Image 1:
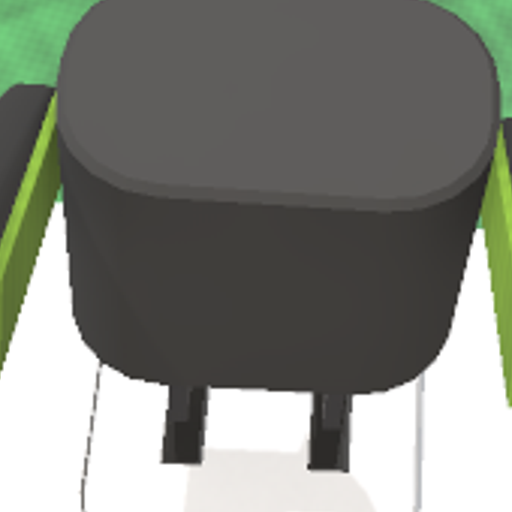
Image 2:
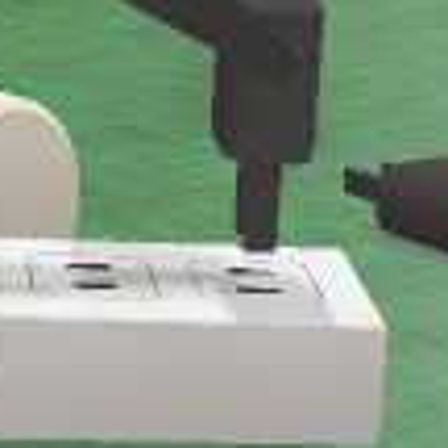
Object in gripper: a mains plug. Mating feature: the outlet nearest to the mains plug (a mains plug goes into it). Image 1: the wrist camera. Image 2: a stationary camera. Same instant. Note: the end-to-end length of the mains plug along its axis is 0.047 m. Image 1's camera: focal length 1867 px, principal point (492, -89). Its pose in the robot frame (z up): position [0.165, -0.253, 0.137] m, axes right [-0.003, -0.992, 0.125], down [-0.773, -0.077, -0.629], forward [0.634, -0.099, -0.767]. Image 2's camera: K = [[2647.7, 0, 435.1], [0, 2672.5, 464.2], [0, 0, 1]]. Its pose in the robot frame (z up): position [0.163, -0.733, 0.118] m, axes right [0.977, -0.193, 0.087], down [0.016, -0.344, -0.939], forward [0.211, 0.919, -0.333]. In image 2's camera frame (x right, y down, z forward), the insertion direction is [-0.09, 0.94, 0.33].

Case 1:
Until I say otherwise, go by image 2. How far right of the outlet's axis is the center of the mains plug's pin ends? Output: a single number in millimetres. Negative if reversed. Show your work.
Tip at (254, 243), outlet at (254, 280)
Gap along the axis ≈ 7.3 mm
Pushed straight in, it lands at (251, 280)
Its miss has a component of 3.1 px left
Scale that way ≈ 5.28 px/mm
Offset = 3.1 / 5.28 = 0.6 mm
Answer: -0.6
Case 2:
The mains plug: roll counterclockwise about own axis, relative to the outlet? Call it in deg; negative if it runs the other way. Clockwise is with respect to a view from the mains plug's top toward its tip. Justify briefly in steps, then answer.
Across its tip, its midline runs from (237, 242) to (270, 243)
Matched to the outlet, that would run from (237, 242) to (270, 243)
So it's rolled about 0°
Answer: 0
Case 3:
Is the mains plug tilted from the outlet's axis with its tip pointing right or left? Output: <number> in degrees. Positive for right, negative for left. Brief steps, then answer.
Tip at (254, 243)
30 mm back along its center line: (265, 85)
If it were straight, that would be at (264, 84)
The difference has a component of 0.8 px right
At about 5.42 px/mm, that's 0.8 / 5.42 = 0.1 mm
Its top leans asin(0.1 / 30) = 0° that way
Answer: 0
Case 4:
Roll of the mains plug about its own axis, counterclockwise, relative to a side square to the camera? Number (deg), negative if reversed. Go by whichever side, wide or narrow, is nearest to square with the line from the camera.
+9
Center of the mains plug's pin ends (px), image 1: (257, 392)
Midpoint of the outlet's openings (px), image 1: (258, 422)
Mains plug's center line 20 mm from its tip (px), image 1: (266, 279)
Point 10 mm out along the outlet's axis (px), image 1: (262, 372)
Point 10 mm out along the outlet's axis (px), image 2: (258, 229)
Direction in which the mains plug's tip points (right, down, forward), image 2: [-0.09, 0.94, 0.34]
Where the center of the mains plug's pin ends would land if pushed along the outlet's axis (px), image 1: (254, 428)
